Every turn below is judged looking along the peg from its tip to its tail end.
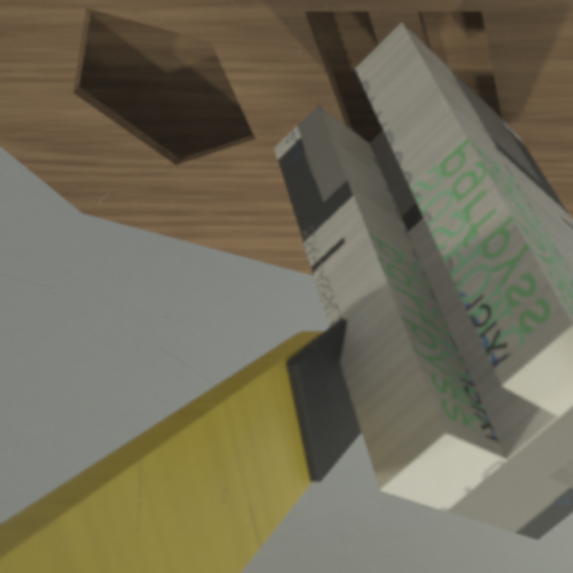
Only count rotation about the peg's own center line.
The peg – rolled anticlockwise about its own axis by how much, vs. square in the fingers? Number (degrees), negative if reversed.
-31
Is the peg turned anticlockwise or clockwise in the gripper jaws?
clockwise
